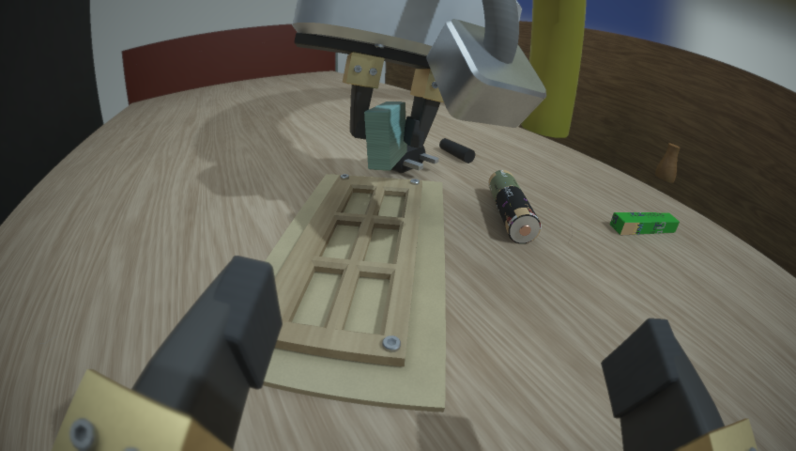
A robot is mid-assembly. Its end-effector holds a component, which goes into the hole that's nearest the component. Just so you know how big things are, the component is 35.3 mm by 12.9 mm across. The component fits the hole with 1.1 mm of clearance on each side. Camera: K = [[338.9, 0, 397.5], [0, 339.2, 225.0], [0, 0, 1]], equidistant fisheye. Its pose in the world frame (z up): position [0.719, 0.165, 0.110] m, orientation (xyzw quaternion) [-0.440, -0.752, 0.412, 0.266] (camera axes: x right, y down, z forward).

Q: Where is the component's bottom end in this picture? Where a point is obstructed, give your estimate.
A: (388, 160)
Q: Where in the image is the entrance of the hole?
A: (392, 200)
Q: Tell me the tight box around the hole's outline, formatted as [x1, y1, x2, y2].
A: [376, 187, 406, 215]
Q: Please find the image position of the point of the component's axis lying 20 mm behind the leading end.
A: (387, 127)
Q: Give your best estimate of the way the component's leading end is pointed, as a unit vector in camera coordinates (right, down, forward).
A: [0.04, 0.88, 0.48]
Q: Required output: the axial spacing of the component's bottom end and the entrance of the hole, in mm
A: 29.5
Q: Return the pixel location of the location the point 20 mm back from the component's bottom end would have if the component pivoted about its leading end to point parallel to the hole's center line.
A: (389, 128)
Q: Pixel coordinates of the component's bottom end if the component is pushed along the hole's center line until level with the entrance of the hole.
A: (387, 204)
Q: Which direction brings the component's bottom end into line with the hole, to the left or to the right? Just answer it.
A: right
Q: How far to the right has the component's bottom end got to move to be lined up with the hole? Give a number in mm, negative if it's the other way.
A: 2.9
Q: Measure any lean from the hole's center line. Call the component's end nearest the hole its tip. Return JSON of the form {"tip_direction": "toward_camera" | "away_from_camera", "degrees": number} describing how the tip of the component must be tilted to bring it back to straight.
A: {"tip_direction": "away_from_camera", "degrees": 3}
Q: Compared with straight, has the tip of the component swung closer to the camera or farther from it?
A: closer
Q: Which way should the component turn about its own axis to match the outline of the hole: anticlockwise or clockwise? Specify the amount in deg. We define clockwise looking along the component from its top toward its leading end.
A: 10 deg anticlockwise
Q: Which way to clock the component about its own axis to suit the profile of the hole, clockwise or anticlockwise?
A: anticlockwise
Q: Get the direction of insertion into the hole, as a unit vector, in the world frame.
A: [0.00, 0.00, -1.00]
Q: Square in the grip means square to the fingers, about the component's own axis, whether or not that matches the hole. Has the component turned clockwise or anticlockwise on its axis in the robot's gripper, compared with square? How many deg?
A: 29 deg clockwise
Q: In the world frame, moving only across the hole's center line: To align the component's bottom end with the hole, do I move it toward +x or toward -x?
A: -x
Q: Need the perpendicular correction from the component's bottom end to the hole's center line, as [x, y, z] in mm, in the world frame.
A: [-6.2, -0.1, 0.0]
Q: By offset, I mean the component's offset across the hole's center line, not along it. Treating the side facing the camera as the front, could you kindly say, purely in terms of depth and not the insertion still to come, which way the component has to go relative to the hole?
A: Toward the back
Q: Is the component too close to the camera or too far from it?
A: Too close
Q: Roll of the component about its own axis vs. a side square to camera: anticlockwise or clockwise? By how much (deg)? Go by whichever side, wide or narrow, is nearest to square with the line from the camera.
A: 18 deg clockwise
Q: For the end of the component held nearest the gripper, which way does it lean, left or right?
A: left
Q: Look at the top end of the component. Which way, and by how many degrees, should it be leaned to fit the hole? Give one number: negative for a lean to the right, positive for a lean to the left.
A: -4°
